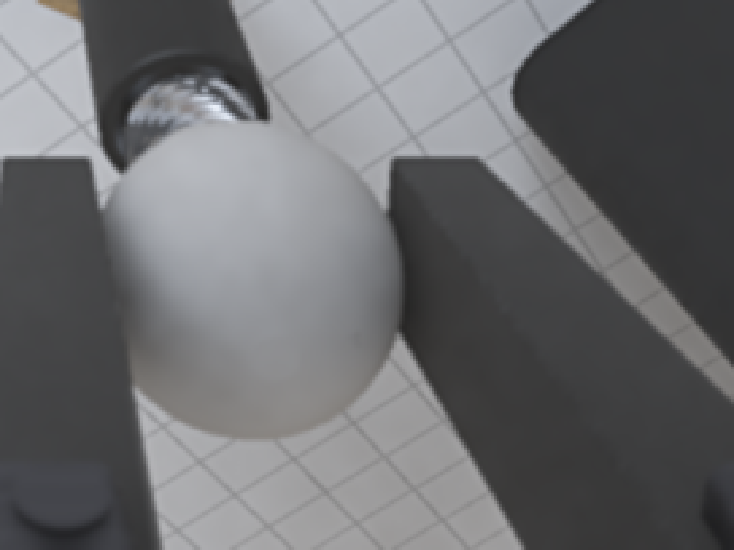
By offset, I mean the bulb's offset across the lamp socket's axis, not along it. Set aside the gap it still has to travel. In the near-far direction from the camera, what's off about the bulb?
It's too near the camera.
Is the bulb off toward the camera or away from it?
toward
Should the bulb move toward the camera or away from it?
away
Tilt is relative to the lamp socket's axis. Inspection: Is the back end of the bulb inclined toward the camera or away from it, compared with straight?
The back end is inclined 11° toward the camera.
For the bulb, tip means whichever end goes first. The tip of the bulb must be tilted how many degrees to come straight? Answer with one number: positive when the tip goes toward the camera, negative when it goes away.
+11°
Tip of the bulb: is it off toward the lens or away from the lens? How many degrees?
Away from the lens, 11°
